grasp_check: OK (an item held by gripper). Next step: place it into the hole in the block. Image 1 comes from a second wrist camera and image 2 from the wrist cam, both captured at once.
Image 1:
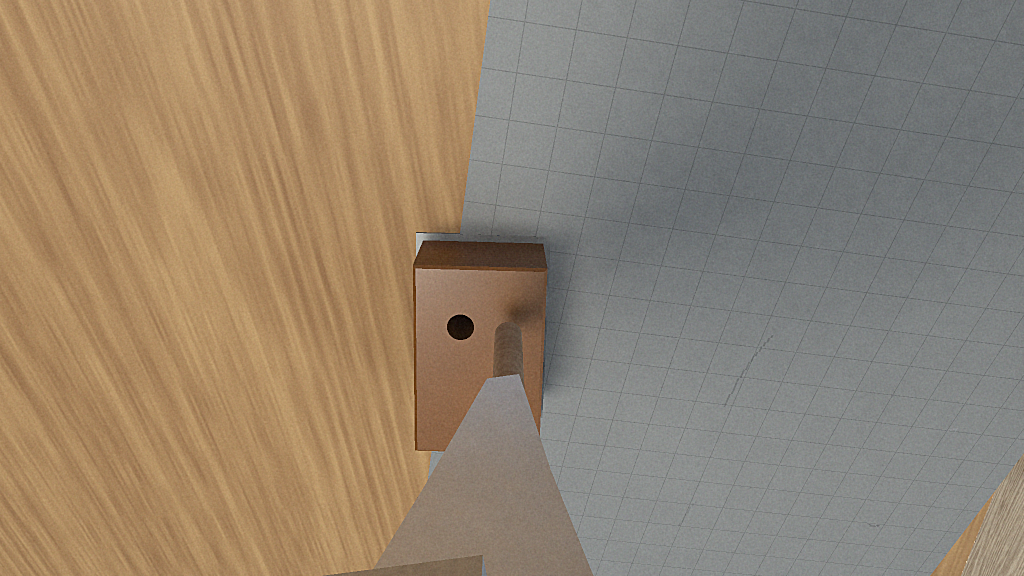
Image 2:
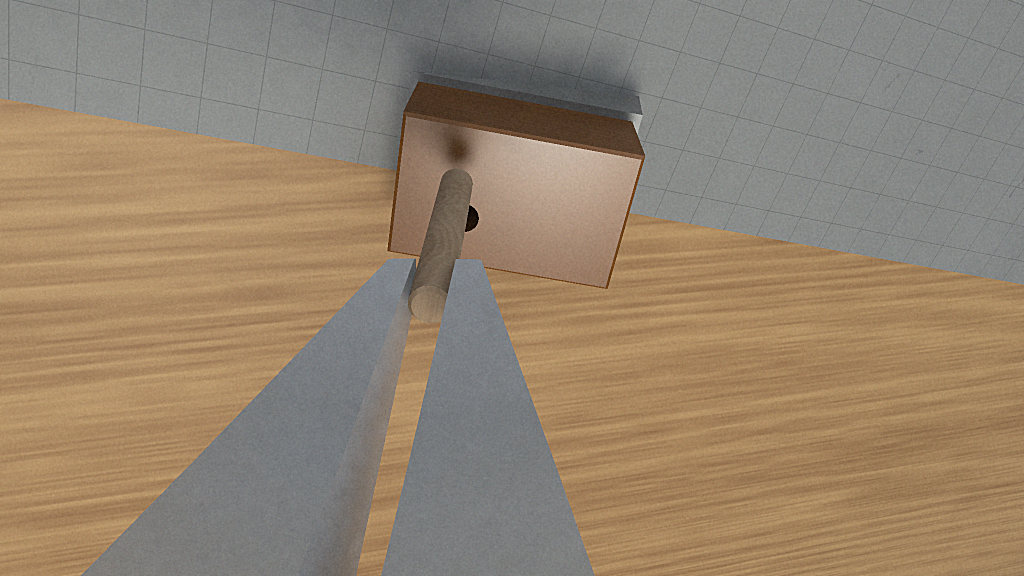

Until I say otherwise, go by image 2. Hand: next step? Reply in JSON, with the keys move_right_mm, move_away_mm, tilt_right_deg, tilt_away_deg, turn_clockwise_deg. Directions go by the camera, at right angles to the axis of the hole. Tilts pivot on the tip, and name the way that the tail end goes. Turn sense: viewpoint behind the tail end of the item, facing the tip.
{"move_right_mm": 3.4, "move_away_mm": 14.5, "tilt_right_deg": 0, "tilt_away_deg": 0, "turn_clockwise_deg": 0}
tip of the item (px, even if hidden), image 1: [508, 333]
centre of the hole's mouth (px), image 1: [460, 327]
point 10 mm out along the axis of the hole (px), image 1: [458, 339]
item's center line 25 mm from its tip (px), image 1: [508, 368]
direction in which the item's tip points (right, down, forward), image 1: [0.00, -0.31, 0.95]
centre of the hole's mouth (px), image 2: [463, 217]
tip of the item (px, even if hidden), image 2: [457, 182]
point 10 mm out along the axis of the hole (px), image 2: [460, 233]
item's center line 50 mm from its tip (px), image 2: [435, 280]
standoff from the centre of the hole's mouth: 11.7 mm
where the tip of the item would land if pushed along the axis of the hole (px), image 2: [460, 165]
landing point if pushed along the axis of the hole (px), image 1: [508, 319]
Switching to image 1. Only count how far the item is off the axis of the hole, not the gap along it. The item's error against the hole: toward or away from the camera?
Toward
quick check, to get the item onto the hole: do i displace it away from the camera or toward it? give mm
away from the camera, 3.8 mm
